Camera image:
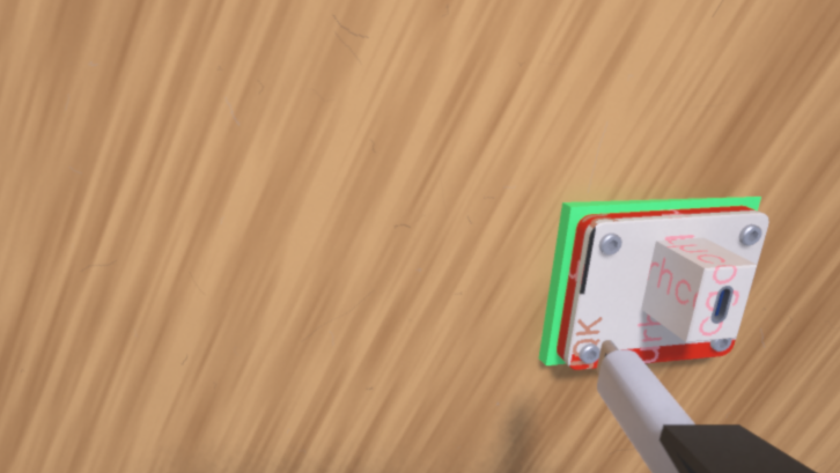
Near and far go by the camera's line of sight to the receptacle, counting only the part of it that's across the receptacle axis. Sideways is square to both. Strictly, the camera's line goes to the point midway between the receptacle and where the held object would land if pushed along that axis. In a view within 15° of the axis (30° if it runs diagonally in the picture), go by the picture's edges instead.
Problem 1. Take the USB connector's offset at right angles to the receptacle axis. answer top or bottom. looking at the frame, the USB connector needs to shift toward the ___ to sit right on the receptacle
top
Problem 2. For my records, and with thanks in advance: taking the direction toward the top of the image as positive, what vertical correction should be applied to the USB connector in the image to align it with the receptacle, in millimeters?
+24 mm
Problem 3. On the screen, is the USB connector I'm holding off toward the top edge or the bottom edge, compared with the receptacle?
bottom
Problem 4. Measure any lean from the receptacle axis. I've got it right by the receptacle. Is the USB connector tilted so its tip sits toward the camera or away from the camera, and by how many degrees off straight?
Tip away from the camera, 7.9°
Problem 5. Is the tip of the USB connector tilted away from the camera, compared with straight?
Yes
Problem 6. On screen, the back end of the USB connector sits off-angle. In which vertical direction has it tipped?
Down
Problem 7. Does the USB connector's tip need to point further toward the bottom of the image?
Yes
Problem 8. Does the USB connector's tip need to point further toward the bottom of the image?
Yes
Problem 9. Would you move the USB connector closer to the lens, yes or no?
No
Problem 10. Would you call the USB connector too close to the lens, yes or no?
Yes
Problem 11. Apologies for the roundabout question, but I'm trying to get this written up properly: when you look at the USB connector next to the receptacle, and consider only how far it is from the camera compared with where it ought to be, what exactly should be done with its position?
Move it farther from the camera
